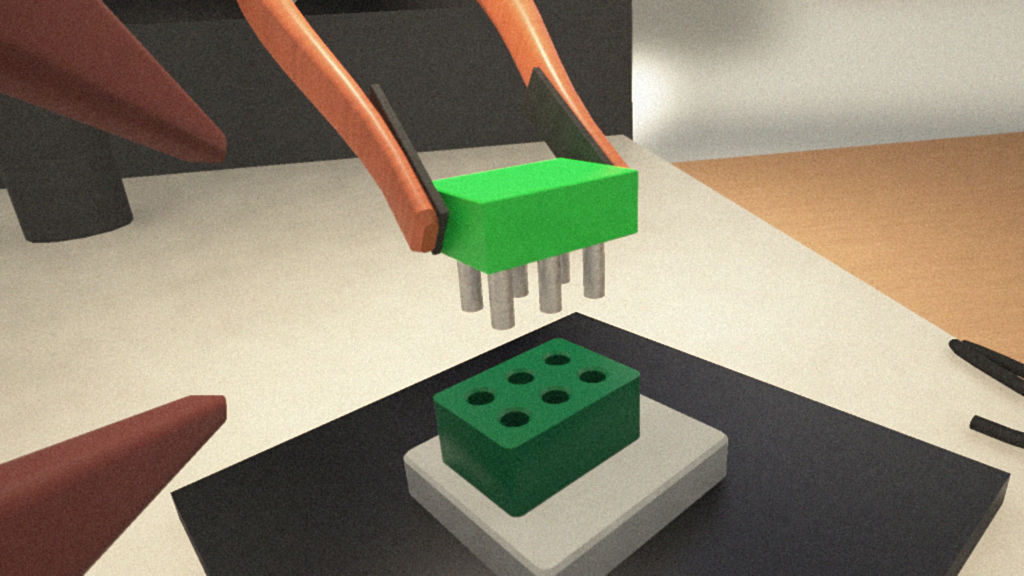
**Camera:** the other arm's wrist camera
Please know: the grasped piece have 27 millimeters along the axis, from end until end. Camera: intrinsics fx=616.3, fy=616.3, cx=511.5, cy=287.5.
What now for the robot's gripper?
Roll the grasped piece 5° anticlockwise, as seen from its upper end. Then push it straight in.

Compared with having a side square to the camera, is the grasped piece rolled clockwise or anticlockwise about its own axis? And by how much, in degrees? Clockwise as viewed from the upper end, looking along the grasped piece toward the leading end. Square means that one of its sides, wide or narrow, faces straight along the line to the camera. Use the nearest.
Anticlockwise, 35°

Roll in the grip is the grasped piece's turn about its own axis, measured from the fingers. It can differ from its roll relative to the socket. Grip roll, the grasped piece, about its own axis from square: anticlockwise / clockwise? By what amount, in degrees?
Anticlockwise, 5°
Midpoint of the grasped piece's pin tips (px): (534, 301)
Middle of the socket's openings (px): (537, 385)
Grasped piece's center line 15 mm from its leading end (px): (530, 234)
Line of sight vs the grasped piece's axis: 68°
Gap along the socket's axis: 21 mm
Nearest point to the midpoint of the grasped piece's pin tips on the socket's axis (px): (531, 300)
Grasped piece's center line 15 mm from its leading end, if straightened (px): (529, 235)
